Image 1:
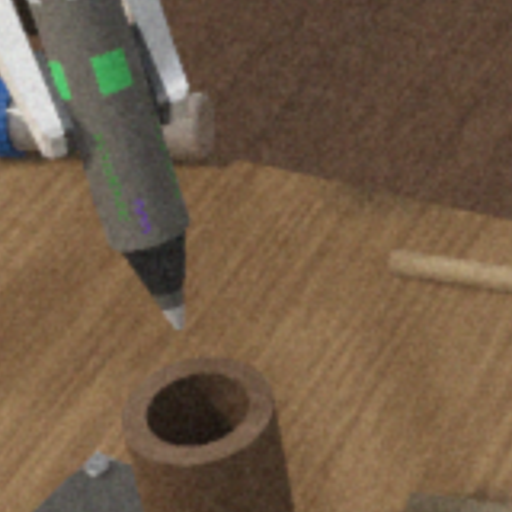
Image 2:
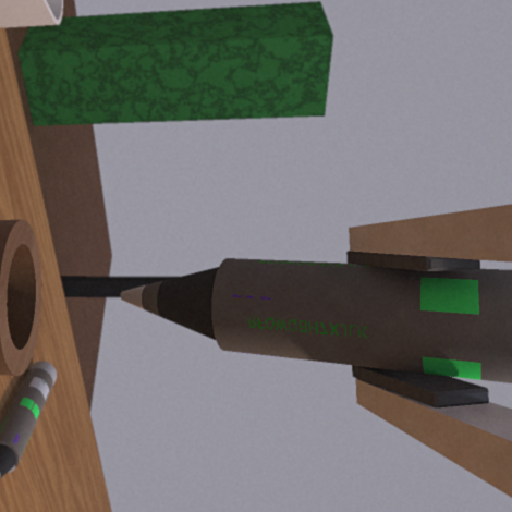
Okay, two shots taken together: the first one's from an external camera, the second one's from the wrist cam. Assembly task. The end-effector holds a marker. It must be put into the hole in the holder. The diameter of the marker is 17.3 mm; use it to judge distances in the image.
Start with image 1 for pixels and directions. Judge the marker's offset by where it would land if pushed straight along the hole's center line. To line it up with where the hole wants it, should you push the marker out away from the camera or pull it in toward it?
Pull in
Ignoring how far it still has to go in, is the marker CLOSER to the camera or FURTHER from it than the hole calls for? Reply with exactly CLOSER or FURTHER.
FURTHER
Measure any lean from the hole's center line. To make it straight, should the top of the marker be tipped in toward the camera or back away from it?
It should be tipped 19.7 degrees in toward the camera.
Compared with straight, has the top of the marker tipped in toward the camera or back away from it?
It has tipped 19.7 degrees back away from the camera.
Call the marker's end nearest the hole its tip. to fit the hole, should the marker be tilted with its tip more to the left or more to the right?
left
